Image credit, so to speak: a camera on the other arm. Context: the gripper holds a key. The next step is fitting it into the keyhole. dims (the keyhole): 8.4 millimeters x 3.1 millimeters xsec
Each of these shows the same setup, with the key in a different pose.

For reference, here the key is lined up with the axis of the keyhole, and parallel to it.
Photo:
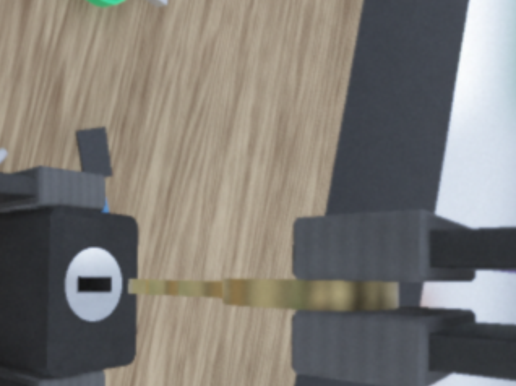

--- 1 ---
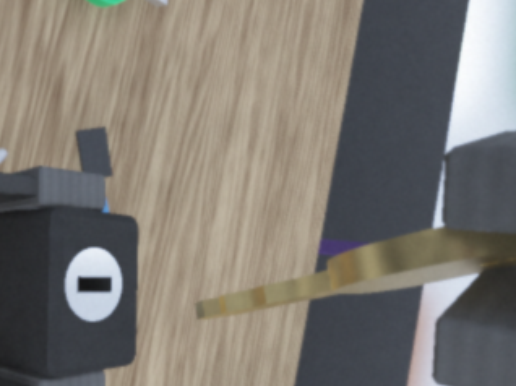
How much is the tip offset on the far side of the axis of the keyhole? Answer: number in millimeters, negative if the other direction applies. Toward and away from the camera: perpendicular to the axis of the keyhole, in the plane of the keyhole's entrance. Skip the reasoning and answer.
-2.7
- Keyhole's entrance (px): [94, 284]
